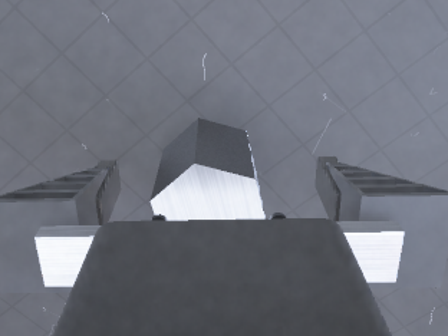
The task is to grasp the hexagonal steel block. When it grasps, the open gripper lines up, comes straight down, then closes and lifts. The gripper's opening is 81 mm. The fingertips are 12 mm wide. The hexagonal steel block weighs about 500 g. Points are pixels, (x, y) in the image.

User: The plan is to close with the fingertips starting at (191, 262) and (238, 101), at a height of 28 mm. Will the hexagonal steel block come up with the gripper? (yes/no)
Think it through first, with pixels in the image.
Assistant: Way in: clear.
The fingers overlap it by 14 mm from their tips.
Width at the pads: 41 mm
Once gripped, the pads press on it head-on.
Weight: about 500 g
Center of mass: (210, 185), 1 mm horizontally from the middle of where it's gripped
The pads can hold that.
Answer: yes
